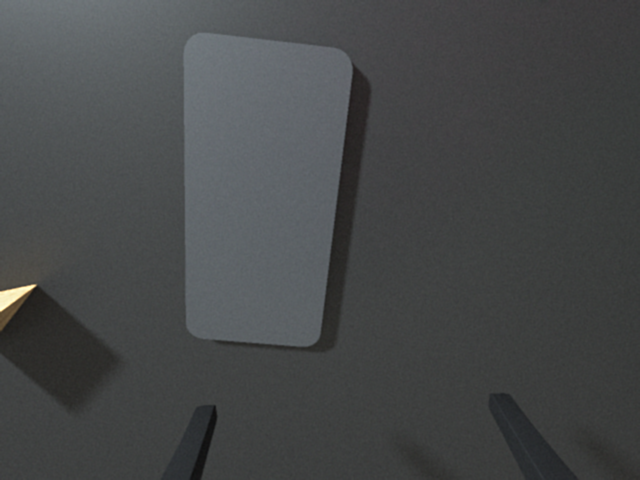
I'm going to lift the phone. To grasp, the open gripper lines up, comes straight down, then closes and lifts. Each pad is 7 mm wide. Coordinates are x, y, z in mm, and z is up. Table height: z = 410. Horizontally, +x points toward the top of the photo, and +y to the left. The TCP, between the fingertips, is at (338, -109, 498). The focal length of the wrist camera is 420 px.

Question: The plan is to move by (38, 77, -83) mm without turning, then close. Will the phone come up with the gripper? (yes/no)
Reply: no

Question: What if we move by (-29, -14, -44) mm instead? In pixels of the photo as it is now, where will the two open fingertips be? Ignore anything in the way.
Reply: (268, 391) and (473, 383)

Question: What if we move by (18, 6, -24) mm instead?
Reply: (211, 334) and (459, 324)

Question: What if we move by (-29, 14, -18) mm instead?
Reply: (199, 433) and (432, 424)
